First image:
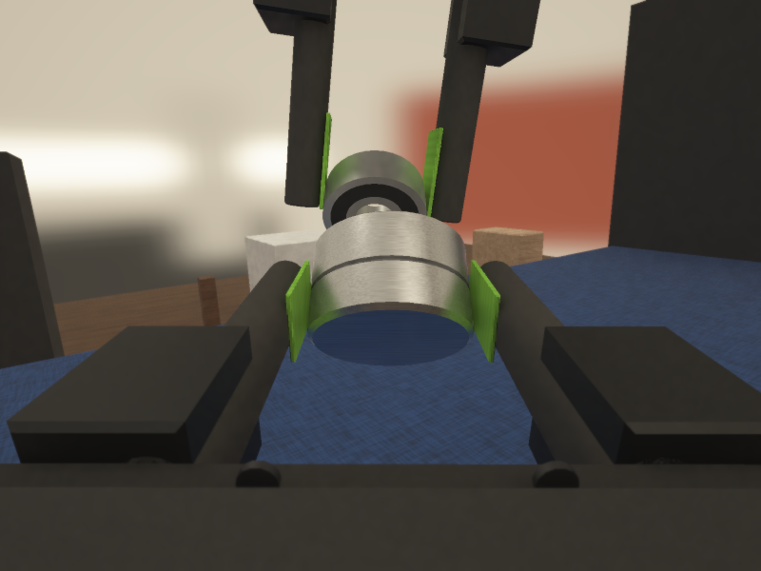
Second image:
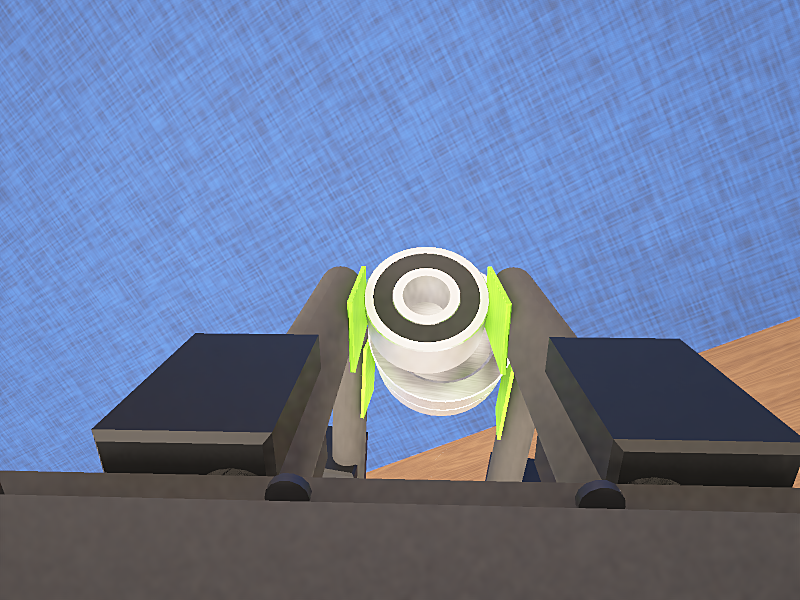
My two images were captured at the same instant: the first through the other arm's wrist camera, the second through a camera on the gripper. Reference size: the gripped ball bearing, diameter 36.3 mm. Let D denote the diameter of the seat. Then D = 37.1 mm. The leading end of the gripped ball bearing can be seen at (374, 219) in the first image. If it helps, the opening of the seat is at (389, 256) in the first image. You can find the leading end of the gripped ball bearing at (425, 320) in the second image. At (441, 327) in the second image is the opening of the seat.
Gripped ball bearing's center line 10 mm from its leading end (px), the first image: (374, 200)
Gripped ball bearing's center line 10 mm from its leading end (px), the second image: (426, 303)
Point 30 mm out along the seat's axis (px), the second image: (444, 291)
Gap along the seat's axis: 13.2 mm
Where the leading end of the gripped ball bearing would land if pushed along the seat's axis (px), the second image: (425, 333)
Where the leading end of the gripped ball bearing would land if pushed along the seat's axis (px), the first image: (374, 251)
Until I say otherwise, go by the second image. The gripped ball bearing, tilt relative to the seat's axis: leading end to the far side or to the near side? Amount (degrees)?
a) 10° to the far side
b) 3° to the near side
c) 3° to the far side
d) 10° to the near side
d
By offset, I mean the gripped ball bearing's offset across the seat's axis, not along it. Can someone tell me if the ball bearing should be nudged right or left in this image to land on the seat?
It should be nudged right.
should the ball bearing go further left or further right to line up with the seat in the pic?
further right
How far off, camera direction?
2.7 mm too close to the camera.
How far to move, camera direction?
2.7 mm away from the camera.
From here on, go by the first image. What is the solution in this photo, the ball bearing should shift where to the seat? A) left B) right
B
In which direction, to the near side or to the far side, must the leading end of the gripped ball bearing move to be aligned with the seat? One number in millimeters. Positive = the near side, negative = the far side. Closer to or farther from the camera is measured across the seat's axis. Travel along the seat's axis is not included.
-3.2
